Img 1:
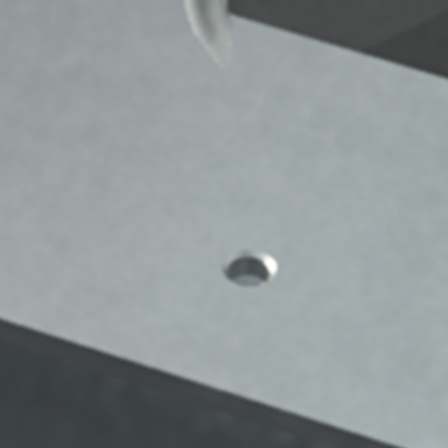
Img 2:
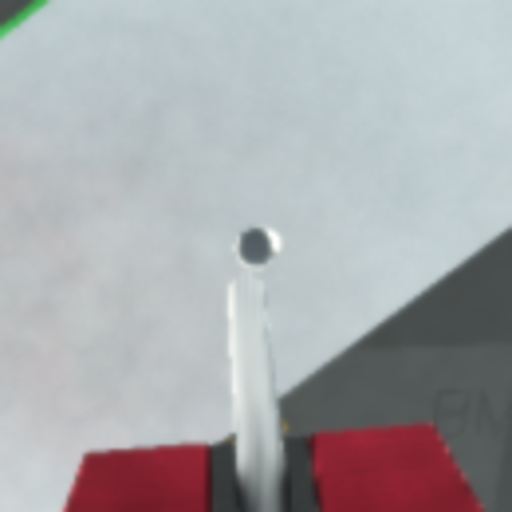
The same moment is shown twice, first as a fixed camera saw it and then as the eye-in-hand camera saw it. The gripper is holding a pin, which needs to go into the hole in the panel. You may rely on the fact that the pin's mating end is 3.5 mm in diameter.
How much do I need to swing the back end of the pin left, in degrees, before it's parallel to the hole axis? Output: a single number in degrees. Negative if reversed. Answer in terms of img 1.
-14
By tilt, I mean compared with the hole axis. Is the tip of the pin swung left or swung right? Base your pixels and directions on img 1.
It's swung right.
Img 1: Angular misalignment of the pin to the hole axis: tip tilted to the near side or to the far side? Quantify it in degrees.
1° to the far side
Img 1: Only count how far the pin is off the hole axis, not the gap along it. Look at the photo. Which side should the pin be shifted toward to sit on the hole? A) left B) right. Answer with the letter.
B
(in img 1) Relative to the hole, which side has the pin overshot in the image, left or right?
Left
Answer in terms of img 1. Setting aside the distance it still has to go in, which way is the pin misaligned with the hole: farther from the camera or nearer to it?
Farther
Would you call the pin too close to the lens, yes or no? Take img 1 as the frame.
No
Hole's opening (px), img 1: [248, 268]
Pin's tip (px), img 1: [225, 69]
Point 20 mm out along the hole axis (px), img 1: [256, 102]
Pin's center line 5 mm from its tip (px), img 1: [212, 26]
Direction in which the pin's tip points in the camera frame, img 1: [0.19, 0.61, 0.77]
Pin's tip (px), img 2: [244, 273]
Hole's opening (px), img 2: [257, 247]
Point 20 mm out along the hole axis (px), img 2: [290, 269]
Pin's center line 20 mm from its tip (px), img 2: [251, 354]
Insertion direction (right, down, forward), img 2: [-0.17, -0.33, 0.93]
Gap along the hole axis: 20.5 mm
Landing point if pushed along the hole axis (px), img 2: [216, 251]
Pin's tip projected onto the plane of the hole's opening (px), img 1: [219, 239]
